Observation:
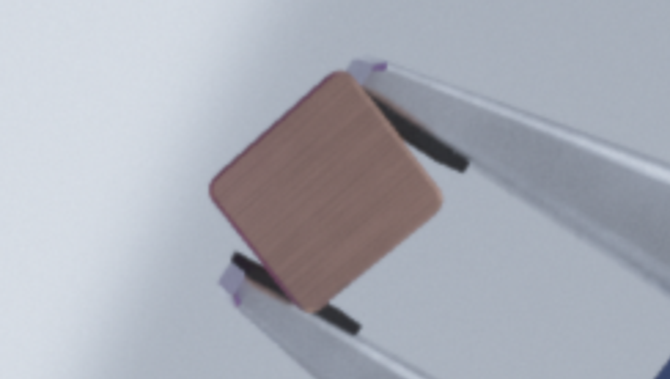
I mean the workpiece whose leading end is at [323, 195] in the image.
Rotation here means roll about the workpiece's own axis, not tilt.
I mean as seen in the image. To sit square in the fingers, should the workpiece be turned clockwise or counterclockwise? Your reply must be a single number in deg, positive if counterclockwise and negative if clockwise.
19
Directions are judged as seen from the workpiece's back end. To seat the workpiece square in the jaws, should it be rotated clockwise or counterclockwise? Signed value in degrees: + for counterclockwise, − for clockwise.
-19
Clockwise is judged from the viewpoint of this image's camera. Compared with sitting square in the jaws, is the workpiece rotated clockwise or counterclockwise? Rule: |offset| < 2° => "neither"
Clockwise
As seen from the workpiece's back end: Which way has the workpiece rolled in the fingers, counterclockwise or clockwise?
Counterclockwise
